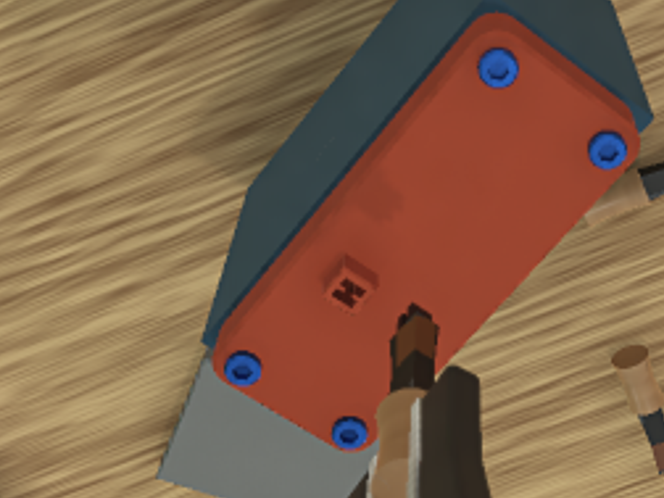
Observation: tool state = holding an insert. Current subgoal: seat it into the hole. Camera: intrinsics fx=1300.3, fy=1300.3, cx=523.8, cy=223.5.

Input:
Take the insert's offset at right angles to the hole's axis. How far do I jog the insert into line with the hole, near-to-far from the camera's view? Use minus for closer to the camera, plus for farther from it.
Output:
+9.9 mm
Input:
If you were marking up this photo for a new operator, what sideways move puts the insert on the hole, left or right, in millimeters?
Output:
Left, 10.8 mm
